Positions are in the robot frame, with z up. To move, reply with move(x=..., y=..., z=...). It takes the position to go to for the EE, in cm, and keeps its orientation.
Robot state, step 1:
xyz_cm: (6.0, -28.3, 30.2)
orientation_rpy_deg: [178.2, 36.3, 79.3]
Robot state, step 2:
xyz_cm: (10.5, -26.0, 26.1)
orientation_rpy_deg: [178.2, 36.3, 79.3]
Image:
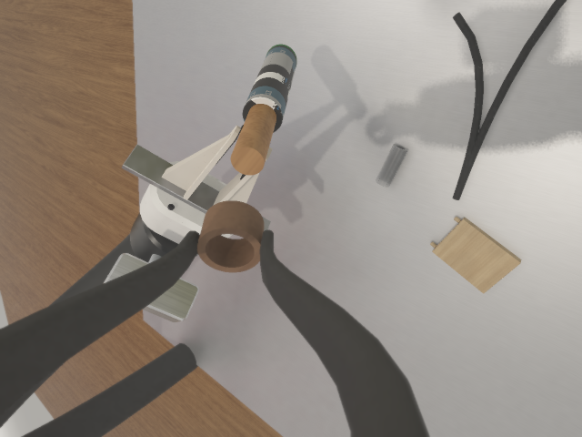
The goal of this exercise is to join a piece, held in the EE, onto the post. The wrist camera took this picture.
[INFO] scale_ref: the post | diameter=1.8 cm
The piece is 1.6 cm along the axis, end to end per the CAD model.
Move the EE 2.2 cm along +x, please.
move(x=12.7, y=-26.0, z=26.1)

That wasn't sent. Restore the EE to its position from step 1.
move(x=6.0, y=-28.3, z=30.2)
